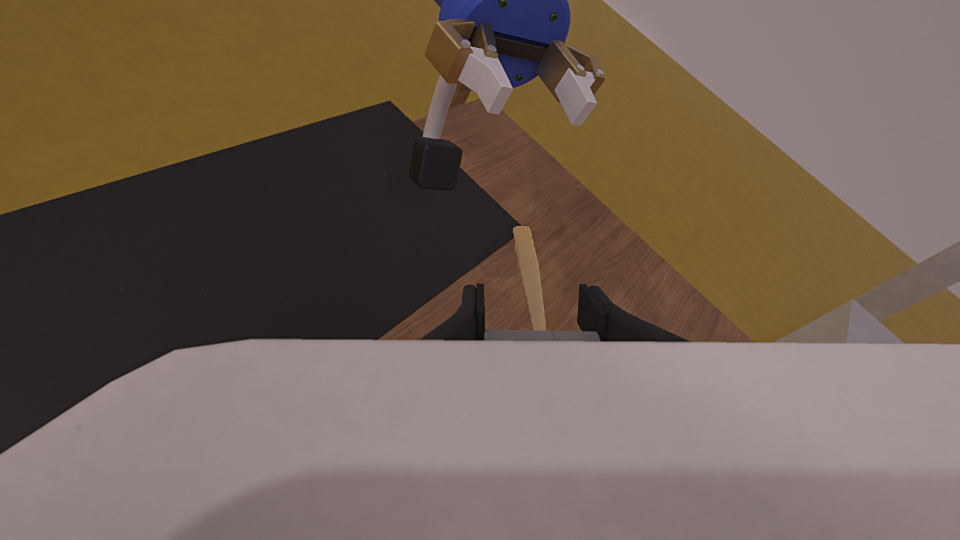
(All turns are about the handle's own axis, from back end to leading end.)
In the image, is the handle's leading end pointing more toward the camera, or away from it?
away
